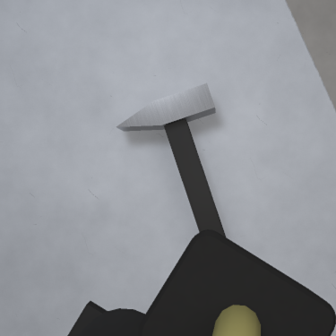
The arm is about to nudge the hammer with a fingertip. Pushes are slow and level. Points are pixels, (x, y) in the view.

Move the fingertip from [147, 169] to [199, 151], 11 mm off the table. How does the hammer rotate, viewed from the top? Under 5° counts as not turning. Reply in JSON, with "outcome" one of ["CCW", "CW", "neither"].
{"outcome": "CCW"}
